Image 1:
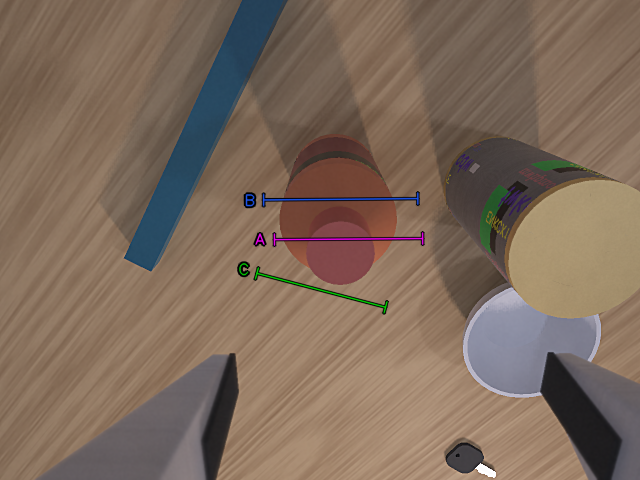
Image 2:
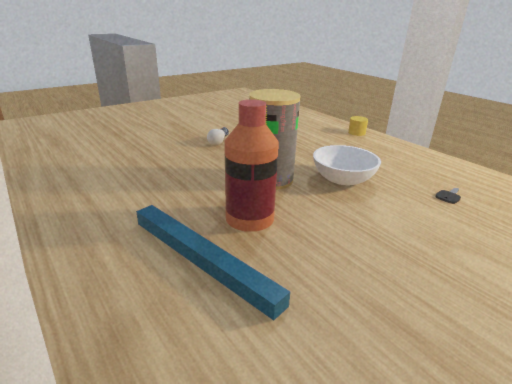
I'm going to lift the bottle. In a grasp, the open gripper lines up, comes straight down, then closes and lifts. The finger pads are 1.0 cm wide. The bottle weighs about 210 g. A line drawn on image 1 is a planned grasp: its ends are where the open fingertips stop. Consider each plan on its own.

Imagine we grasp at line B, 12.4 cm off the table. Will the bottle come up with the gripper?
No

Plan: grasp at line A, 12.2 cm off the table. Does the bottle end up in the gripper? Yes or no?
Yes
